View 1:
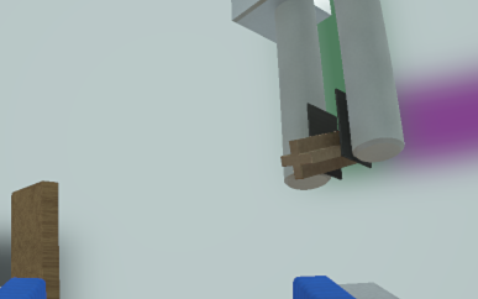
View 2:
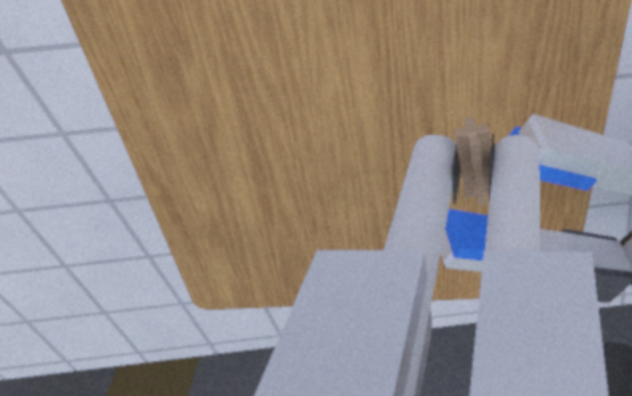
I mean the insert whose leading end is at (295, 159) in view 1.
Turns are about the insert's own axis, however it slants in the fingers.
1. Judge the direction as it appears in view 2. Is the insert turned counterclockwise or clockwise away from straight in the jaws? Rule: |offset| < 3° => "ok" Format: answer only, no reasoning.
Counterclockwise

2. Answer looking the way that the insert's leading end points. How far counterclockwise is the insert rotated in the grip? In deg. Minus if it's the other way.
13

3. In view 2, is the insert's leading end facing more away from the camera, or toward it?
Away

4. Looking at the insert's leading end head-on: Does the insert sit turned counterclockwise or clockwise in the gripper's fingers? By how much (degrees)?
13° clockwise

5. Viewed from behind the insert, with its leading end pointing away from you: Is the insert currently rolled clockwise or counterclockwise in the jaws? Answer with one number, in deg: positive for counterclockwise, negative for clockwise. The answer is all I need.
13
